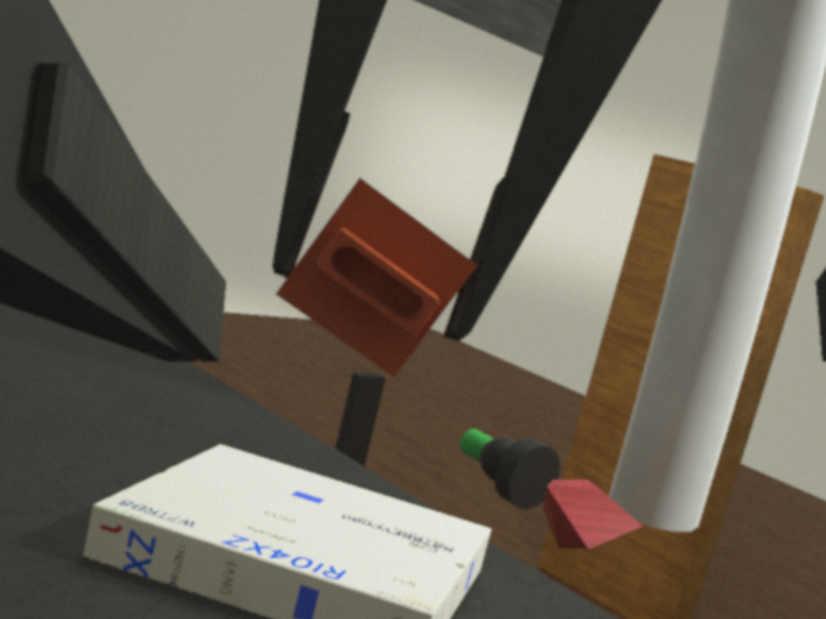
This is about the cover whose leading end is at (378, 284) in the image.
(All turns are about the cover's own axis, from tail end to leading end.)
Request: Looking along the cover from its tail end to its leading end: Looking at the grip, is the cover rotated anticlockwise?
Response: yes
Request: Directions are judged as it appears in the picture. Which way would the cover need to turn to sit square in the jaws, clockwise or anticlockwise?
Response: anticlockwise
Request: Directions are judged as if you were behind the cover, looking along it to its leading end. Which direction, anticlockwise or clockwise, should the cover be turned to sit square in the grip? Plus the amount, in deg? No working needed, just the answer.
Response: 15.3° clockwise
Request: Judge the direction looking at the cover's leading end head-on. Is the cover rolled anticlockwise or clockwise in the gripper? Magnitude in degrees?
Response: 15.3° clockwise
